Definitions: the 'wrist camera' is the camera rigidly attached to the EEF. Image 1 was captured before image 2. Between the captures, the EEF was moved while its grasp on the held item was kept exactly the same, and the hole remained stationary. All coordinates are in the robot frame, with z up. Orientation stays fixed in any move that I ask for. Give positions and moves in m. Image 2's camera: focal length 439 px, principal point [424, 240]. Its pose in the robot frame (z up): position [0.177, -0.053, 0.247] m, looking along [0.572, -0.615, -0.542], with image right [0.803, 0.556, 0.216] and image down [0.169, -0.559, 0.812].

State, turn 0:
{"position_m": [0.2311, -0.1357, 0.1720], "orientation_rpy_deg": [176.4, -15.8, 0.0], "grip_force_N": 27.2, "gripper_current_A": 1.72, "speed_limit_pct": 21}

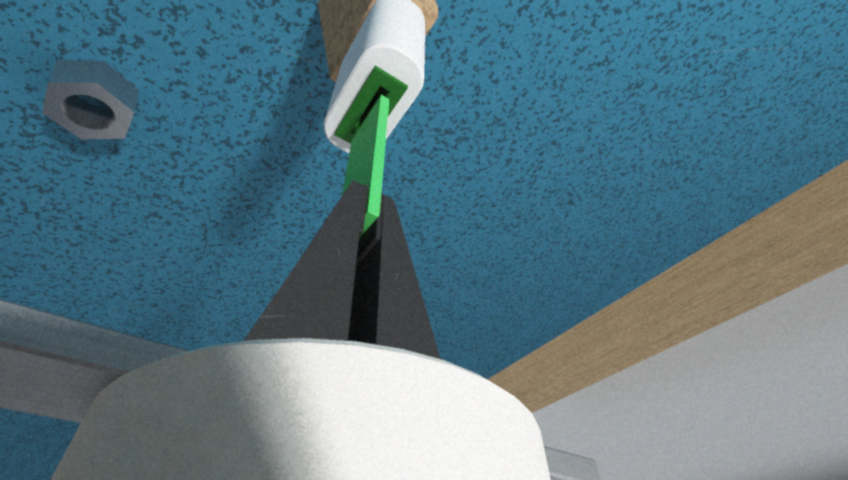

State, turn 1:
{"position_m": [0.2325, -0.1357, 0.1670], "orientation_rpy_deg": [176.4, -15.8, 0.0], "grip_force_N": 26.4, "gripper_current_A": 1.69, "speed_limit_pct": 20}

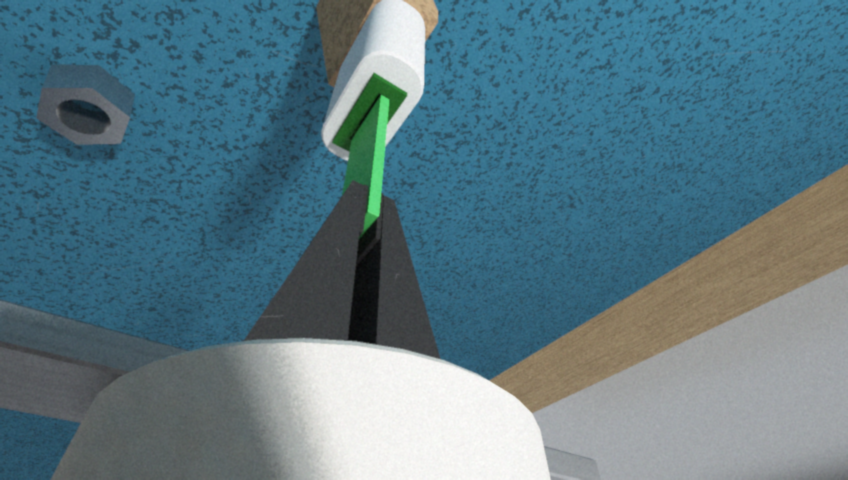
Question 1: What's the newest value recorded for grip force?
26.4 N
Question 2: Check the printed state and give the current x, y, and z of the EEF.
[0.2325, -0.1357, 0.1670]
